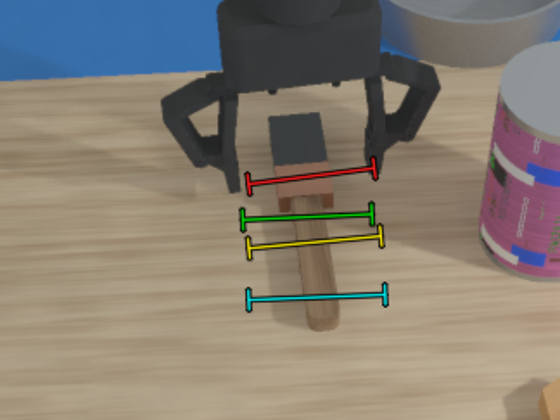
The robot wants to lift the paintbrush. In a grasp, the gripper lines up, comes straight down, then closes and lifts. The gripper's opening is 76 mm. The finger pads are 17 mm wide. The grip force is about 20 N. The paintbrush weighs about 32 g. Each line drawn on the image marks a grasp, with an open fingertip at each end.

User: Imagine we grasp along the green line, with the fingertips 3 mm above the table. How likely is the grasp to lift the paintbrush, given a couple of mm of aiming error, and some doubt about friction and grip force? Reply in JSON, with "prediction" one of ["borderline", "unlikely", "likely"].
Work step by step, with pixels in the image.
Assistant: Open fingertips: [242, 219] and [371, 214]
Way in: clear.
The fingers overlap it by 10 mm from their tips.
Width at the pads: 25 mm
Once gripped, the pads press on it head-on.
Weight: about 32 g
Center of mass: [306, 203], 6 mm horizontally from the middle of where it's gripped
The pads can hold that.
Answer: {"prediction": "likely"}
